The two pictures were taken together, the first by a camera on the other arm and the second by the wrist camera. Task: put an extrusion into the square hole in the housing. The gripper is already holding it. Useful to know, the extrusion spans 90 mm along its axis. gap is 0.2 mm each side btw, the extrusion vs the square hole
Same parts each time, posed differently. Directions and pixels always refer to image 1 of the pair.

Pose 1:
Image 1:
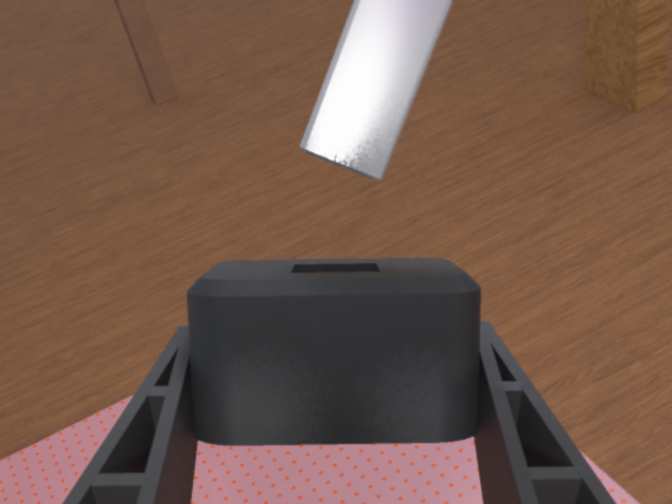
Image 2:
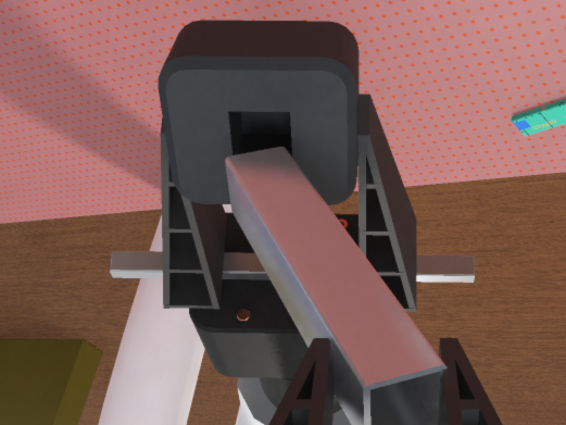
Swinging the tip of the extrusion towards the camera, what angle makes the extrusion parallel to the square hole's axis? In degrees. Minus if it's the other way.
-2
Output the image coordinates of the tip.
(340, 165)
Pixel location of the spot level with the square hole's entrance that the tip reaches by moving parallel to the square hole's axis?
(341, 268)

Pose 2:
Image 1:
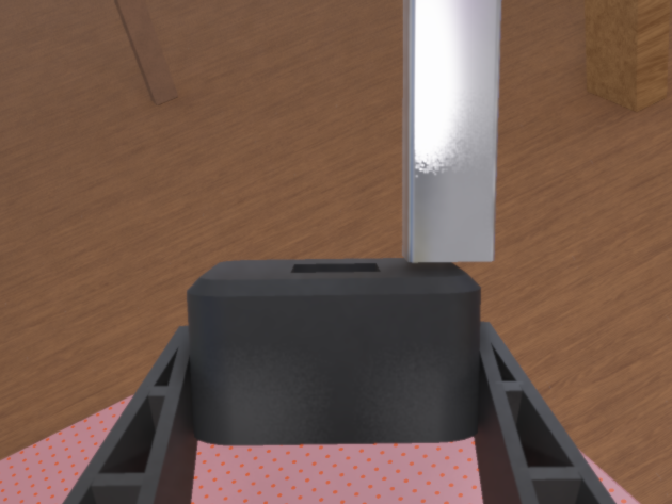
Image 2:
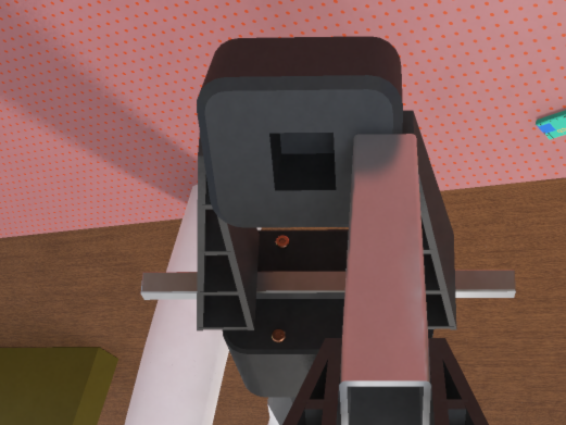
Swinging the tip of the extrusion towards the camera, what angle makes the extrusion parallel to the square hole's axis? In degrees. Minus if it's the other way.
0
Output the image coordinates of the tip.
(446, 258)
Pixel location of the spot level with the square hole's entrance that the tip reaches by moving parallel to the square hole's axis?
(446, 266)
